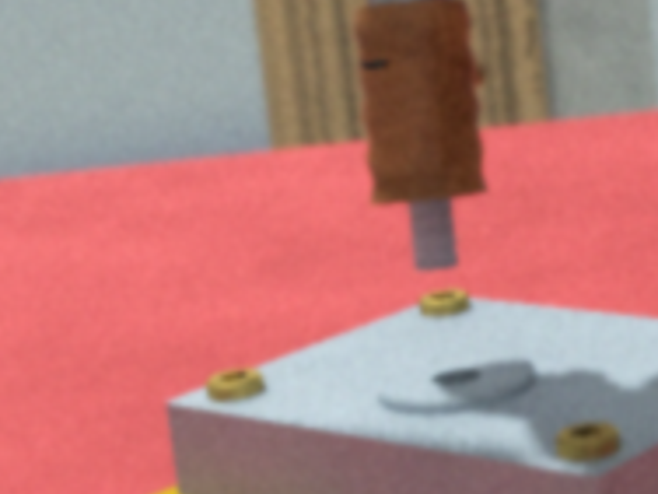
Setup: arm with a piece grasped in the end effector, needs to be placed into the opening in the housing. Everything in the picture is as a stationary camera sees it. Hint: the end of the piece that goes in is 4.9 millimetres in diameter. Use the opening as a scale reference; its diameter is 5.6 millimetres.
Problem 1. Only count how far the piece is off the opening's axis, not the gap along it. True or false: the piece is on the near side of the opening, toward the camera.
False
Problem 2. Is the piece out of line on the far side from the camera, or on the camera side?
On the far side from the camera, 3.0 mm.
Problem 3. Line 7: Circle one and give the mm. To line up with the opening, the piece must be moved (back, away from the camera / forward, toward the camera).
Forward, toward the camera, 3.0 mm
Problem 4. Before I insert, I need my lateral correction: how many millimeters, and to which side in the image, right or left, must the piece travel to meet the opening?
0.9 mm, right
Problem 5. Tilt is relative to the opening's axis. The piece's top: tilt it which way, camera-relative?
Toward the camera.
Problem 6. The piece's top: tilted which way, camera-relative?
Away from the camera.
